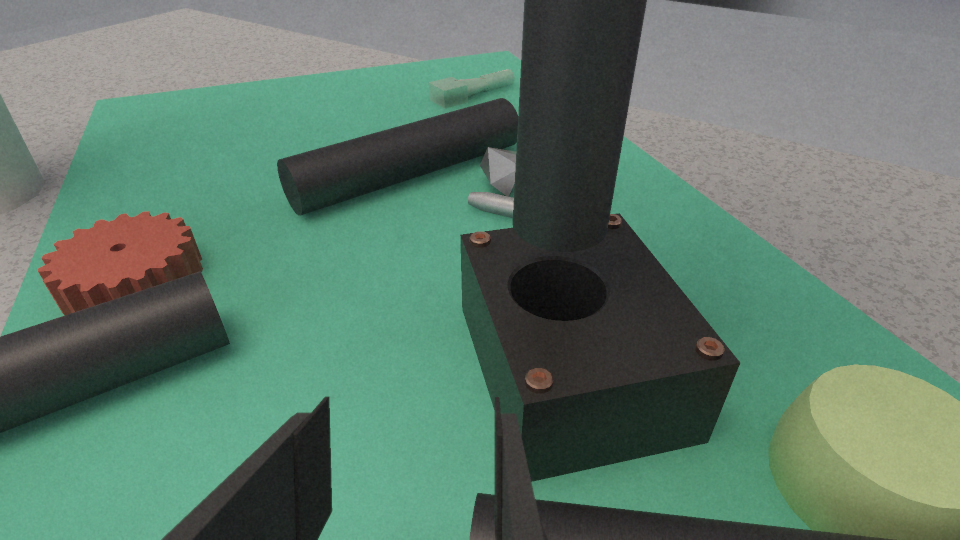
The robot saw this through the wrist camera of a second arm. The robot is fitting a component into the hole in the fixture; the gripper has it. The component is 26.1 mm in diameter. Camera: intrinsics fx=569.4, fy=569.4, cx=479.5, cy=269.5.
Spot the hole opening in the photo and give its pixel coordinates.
[558, 286]
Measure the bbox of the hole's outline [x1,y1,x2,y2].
[510, 257, 607, 318]
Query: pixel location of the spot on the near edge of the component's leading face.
[556, 251]
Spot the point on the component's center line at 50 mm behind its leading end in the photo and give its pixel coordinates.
[580, 36]
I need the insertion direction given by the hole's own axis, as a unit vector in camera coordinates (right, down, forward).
[0.00, 0.79, 0.61]
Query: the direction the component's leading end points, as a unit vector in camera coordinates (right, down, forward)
[-0.01, 0.80, 0.60]
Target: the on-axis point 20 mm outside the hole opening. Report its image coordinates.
[564, 229]
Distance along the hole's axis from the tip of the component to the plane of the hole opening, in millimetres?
19 mm
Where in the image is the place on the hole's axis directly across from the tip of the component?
[564, 231]
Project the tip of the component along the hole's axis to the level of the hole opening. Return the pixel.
[554, 279]
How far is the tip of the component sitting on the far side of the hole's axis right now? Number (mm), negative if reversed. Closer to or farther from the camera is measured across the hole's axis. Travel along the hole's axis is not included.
+3
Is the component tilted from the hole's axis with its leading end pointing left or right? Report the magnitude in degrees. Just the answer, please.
left, 1°
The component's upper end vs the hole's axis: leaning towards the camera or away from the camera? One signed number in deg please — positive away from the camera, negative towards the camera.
+1
